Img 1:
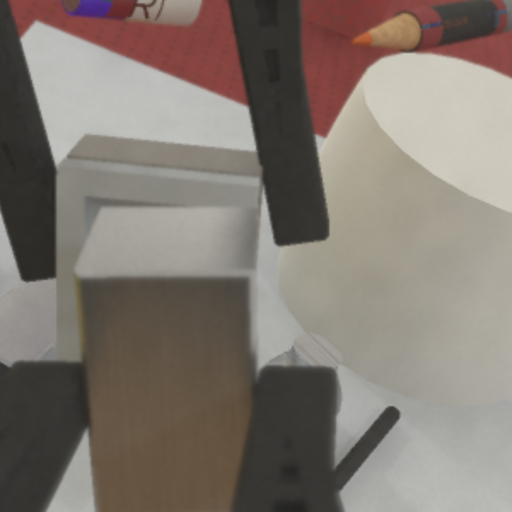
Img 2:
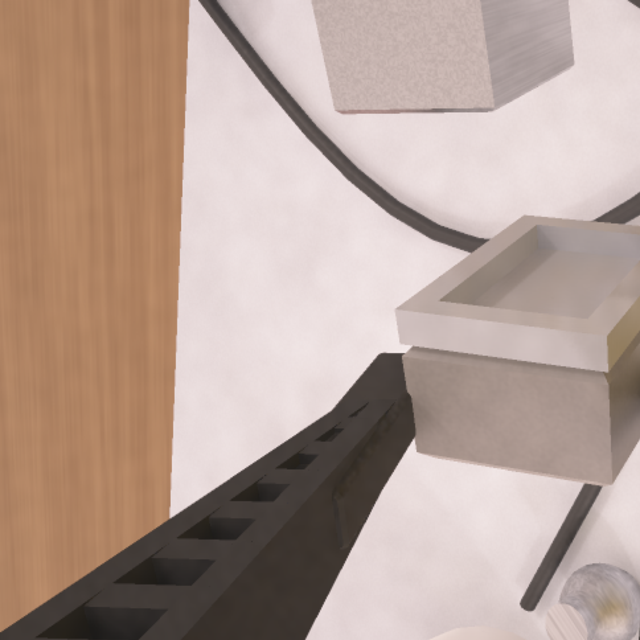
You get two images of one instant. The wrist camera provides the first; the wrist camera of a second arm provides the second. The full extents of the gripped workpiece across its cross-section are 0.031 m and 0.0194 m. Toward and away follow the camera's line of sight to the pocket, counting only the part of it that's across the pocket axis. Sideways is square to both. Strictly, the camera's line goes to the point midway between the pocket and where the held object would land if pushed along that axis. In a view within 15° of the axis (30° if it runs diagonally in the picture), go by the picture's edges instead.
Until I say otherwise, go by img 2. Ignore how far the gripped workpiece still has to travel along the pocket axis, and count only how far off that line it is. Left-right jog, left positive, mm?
-10 mm
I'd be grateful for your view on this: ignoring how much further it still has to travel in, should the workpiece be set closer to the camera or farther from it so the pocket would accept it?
farther
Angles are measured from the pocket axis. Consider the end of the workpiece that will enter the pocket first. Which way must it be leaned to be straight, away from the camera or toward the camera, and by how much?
Away from the camera, 1.7°
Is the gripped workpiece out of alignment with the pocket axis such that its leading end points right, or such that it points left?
Right
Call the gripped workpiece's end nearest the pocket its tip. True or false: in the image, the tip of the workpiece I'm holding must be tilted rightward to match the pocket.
False
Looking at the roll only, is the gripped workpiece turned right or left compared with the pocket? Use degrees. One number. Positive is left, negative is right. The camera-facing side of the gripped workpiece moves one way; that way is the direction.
-5.0
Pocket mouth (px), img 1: (152, 306)
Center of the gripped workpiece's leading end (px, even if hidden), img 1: (184, 320)
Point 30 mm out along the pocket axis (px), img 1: (121, 385)
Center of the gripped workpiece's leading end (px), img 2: (467, 89)
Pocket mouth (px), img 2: (559, 266)
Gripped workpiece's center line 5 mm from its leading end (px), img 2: (461, 48)
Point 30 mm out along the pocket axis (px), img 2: (545, 50)
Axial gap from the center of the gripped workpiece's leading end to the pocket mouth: 0.026 m
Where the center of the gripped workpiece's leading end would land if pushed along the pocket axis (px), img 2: (486, 281)
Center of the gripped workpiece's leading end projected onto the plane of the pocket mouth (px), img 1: (204, 259)
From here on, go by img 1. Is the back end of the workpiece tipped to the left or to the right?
right
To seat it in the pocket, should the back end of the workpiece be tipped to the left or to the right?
left
